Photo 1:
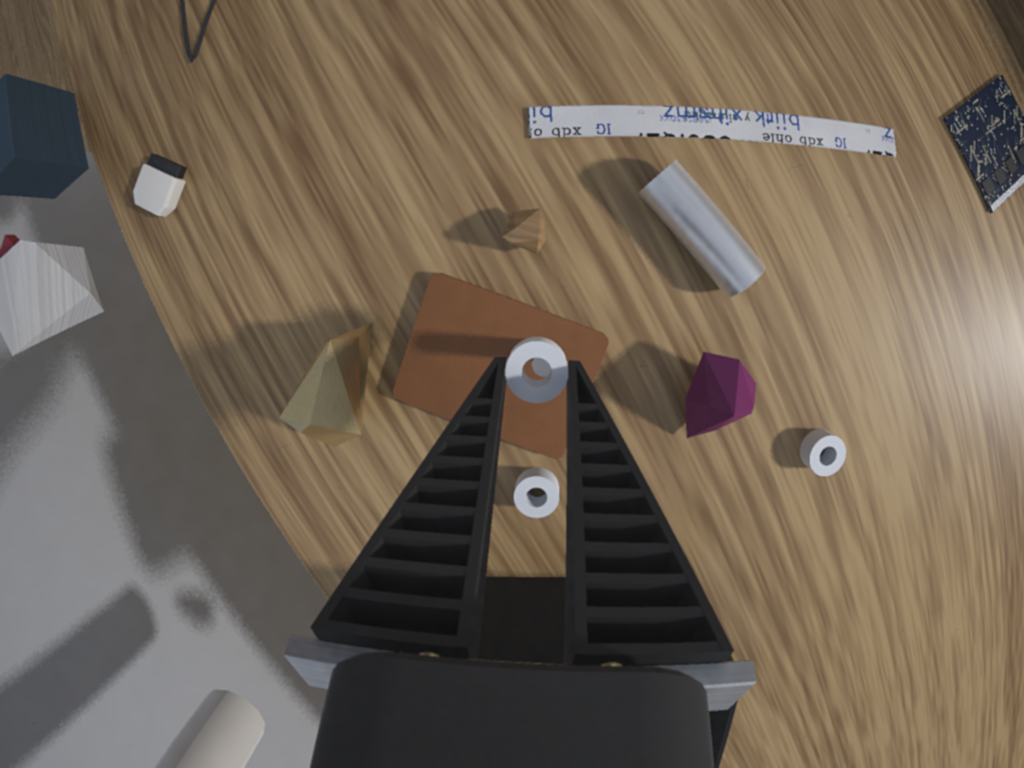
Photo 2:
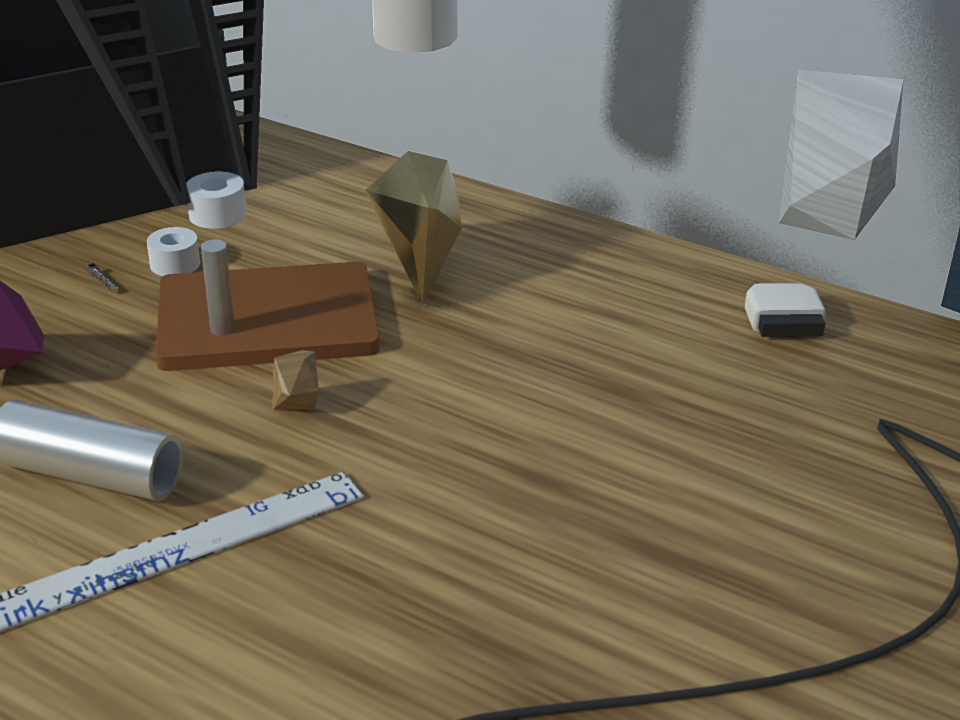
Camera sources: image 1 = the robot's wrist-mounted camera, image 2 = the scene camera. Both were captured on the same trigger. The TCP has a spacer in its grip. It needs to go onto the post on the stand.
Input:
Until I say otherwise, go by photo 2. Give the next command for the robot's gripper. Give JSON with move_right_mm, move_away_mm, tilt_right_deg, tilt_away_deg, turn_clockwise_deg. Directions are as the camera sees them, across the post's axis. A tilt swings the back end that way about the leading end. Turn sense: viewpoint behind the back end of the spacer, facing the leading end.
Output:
{"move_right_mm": -2.9, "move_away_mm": 0.7, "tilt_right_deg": 1, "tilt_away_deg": 0, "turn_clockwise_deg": 0}
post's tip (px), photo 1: [544, 364]
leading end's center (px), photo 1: [537, 366]
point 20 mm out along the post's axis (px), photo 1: [543, 373]
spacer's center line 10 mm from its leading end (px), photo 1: [536, 370]
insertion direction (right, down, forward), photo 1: [0.07, -0.20, 0.98]
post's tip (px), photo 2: [213, 245]
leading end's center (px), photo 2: [218, 215]
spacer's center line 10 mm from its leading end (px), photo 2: [215, 191]
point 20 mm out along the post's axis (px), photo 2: [208, 198]
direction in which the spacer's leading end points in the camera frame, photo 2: [0.00, 0.82, 0.57]
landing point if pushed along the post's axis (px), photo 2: [221, 245]
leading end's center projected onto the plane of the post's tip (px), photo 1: [537, 360]
